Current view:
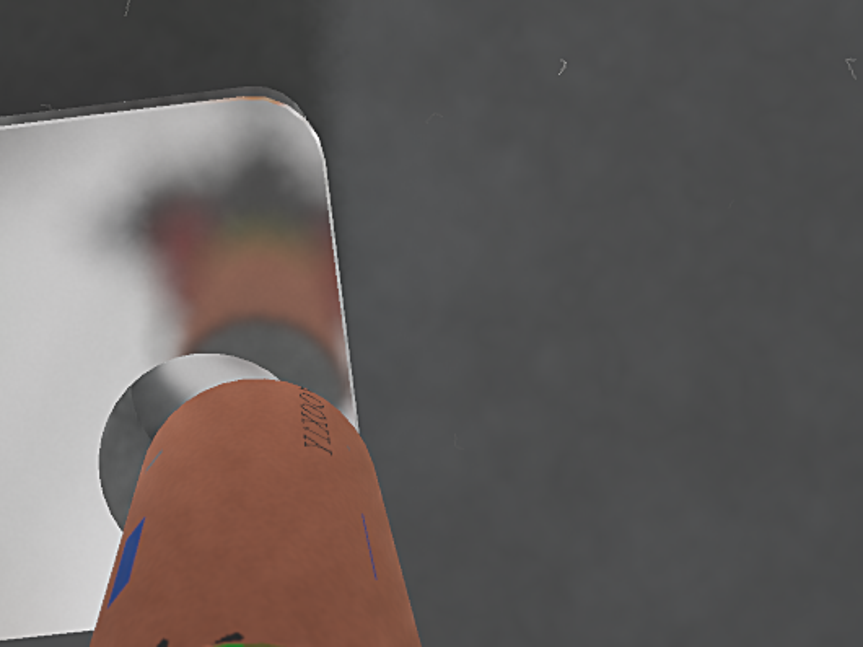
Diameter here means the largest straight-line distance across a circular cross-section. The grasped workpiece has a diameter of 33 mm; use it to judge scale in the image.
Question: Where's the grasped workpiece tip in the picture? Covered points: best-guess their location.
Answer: (258, 497)

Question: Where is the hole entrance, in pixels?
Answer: (208, 464)

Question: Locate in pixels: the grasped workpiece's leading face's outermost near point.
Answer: (267, 377)

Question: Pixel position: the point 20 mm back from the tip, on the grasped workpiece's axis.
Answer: (256, 612)

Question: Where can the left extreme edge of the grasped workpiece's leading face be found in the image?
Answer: (139, 486)

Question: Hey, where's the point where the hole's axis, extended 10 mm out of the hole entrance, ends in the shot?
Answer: (202, 505)

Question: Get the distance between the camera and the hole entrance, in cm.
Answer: 12.7 cm

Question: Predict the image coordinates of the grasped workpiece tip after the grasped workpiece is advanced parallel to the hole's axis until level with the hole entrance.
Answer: (258, 449)

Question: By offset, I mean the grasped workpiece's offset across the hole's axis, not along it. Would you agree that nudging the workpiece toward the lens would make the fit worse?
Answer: Yes

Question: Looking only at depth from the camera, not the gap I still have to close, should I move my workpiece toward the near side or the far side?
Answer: Toward the far side.
